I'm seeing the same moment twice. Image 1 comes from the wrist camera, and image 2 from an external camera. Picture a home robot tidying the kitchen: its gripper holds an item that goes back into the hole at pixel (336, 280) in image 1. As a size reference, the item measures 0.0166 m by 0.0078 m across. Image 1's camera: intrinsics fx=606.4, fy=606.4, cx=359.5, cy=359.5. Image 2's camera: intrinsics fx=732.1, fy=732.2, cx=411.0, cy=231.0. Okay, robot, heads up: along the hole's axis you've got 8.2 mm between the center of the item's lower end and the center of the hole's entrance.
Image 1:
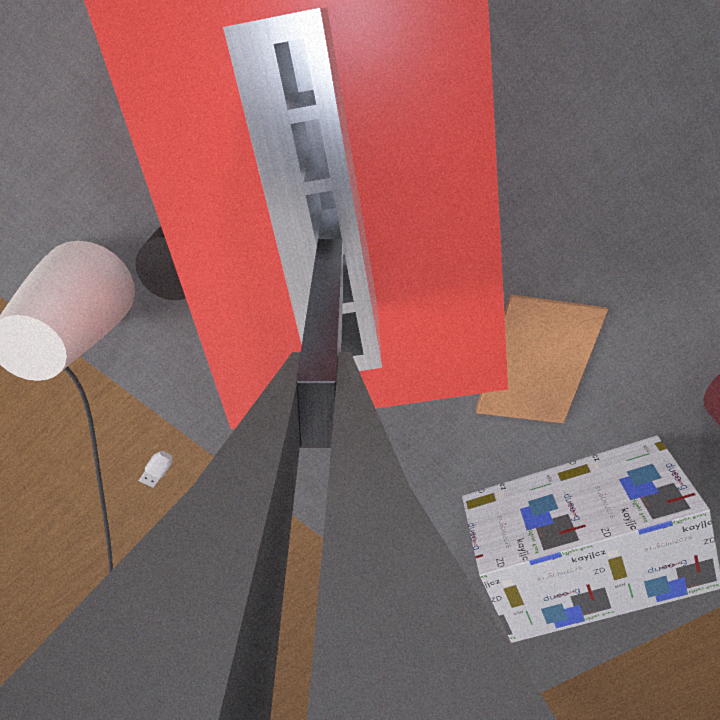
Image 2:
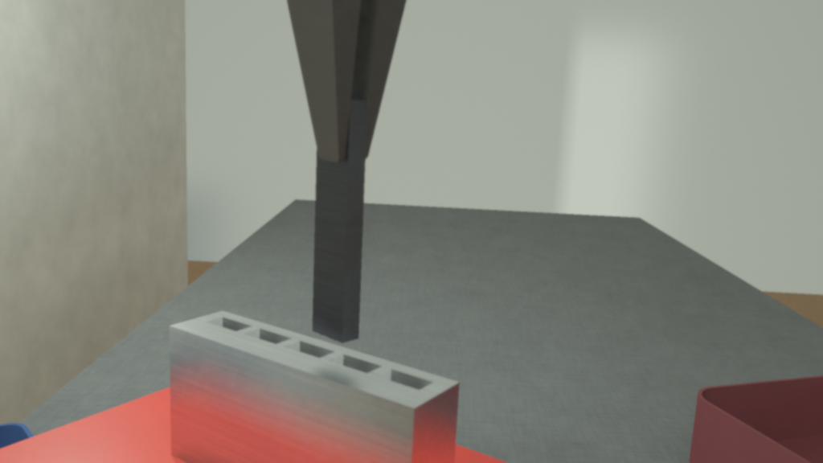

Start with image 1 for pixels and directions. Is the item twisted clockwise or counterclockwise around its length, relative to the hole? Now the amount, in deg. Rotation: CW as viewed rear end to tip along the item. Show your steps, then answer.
Across its tip, its midline runs from [318, 263] to [342, 263]
Matched to the hole, that would run from [318, 265] to [342, 261]
So it's rolled about 10° clockwise
Final answer: 10 degrees clockwise

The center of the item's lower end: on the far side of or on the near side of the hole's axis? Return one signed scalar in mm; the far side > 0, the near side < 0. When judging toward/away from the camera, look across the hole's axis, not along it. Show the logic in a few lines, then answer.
Image 1: tip at [330, 263], hole at [336, 280]
Image 2: tip at [335, 335], hole at [354, 363]
Let g be the gap along the axis, d the offset away from image 1's camera, and s the offset to the right in image 1
s ≈ -2.4 mm
In image 1 it looks -5.2 mm out along the axis: 0.39 g + 0.92 d + 0.01 s = -5.2
In image 2 it looks 9.7 mm out along the axis: 0.93 g - 0.29 d + 0.22 s = 9.7
Solving: g = 8.2 mm, d = -9.1 mm
Final answer: -9.1

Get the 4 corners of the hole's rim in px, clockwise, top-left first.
[319, 258], [344, 254], [353, 301], [329, 305]

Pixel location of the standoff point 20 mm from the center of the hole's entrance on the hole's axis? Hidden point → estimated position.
[335, 305]

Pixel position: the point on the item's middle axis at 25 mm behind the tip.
[327, 296]

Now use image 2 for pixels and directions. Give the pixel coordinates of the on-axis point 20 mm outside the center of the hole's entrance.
[356, 308]

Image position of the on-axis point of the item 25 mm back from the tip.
[337, 267]

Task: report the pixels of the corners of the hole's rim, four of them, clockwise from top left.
[327, 360], [343, 354], [382, 366], [367, 373]

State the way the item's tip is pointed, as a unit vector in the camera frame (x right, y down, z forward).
[-0.05, 0.98, 0.19]

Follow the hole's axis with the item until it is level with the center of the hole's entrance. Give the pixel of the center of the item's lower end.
[334, 357]

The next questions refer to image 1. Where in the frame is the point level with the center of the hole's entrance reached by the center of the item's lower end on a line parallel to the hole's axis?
[331, 254]

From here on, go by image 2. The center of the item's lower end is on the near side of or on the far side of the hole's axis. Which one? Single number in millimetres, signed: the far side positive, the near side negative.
5.9

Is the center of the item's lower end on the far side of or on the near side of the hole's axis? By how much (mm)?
5.9 mm to the far side
